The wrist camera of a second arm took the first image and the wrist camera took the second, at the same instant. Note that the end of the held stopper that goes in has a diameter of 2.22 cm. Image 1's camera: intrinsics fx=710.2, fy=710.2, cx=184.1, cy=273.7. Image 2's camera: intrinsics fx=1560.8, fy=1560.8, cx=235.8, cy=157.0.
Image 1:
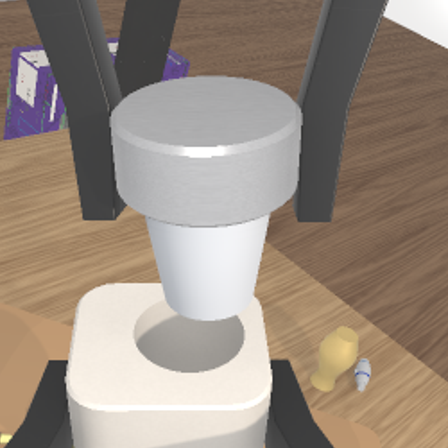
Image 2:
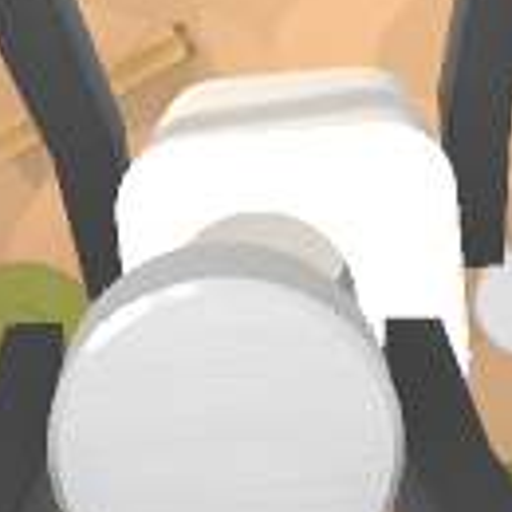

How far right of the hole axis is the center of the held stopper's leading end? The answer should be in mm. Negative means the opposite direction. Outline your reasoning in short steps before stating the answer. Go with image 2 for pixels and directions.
Tip at (223, 319), hole at (260, 305)
Gap along the axis ≈ 12.2 mm
Pushed straight in, it lands at (228, 292)
Its miss has a component of 31.6 px left
Scale that way ≈ 8.53 px/mm
Offset = 31.6 / 8.53 = 3.7 mm
Answer: -3.7
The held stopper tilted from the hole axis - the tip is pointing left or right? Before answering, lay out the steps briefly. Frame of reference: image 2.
Tip at (223, 319)
30 mm back along its center line: (225, 421)
If it were straight, that would be at (207, 406)
The difference has a component of 17.5 px right
At about 11.02 px/mm, that's 17.5 / 11.02 = 1.6 mm
Its back end leans asin(1.6 / 30) = 3° that way, so its tip points left
Answer: left
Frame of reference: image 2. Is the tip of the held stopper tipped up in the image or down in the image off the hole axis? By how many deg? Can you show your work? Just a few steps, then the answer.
Tip at (223, 319)
30 mm back along its center line: (225, 421)
If it were straight, that would be at (207, 406)
The difference has a component of 15.7 px down in the image
At about 10.61 px/mm, that's 15.7 / 10.61 = 1.5 mm
Its back end leans asin(1.5 / 30) = 3° that way, so its tip points up in the image
Answer: 3° up
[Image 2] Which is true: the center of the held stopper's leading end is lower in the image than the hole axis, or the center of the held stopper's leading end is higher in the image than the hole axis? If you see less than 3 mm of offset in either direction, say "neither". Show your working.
Tip at (223, 319), hole at (260, 305)
Gap along the axis ≈ 12.2 mm
Pushed straight in, it lands at (228, 292)
Its miss has a component of 12.8 px up in the image
Scale that way ≈ 8.3 px/mm
Offset = 12.8 / 8.3 = 1.5 mm
Answer: neither
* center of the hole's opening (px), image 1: (189, 332)
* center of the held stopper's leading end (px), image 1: (208, 292)
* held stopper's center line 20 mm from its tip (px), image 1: (207, 201)
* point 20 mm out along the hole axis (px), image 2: (255, 354)
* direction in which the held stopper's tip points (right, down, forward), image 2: [-0.01, -0.21, 0.98]
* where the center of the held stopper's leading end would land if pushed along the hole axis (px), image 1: (206, 338)
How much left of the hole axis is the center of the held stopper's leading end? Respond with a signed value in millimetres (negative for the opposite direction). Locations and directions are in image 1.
-3.6
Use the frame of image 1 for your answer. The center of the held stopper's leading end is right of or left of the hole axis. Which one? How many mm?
3.6 mm right
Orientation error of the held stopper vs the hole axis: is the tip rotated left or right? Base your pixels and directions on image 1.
right
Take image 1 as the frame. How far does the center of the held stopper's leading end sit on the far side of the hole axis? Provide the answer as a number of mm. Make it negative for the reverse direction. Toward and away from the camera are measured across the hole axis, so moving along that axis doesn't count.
-1.7
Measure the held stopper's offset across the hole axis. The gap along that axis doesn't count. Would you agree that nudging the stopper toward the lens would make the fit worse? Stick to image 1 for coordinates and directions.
Yes
